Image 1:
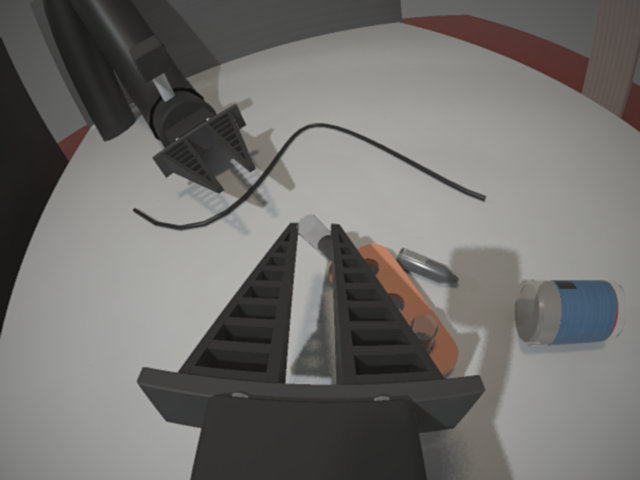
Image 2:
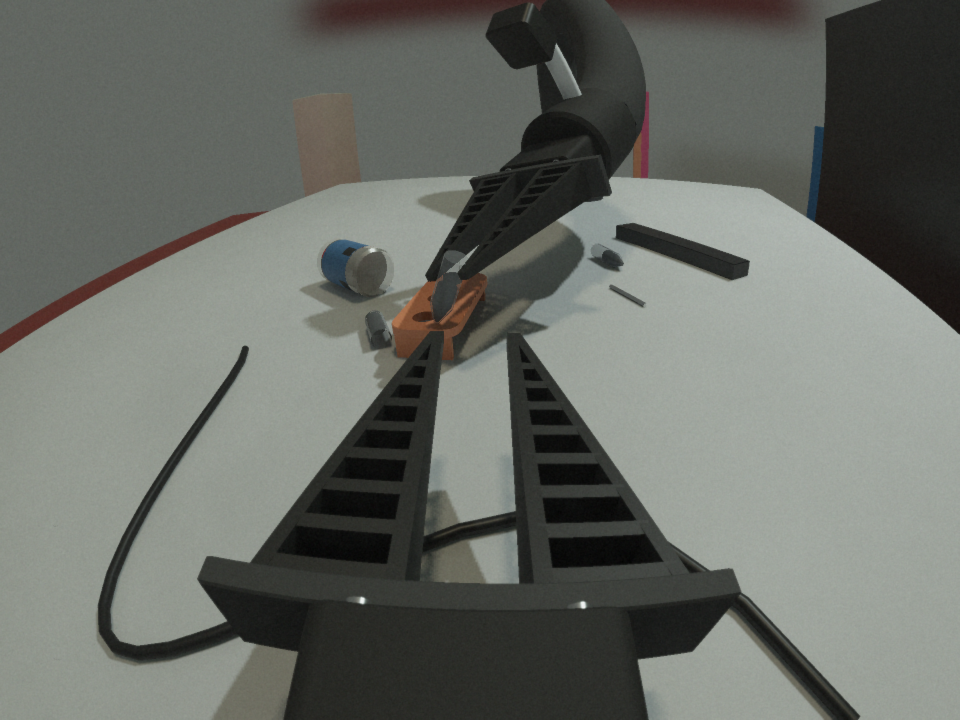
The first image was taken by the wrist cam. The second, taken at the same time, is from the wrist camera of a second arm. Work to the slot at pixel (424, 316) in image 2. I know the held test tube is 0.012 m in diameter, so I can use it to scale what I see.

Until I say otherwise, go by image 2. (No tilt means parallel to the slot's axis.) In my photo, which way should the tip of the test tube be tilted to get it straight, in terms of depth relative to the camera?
Toward the camera
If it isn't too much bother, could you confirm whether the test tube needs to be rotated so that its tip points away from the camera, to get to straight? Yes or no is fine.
No
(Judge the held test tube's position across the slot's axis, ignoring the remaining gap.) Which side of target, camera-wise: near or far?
Near.
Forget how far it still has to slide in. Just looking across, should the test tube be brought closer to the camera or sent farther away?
farther away
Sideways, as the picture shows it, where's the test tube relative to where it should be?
Too far right
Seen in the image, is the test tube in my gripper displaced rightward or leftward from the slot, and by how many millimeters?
Rightward, 5.7 mm
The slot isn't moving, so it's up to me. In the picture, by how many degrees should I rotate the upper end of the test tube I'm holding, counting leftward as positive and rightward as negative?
18°
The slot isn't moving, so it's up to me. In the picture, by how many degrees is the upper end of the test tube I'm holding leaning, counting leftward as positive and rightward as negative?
-18°
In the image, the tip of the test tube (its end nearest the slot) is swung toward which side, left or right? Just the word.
left
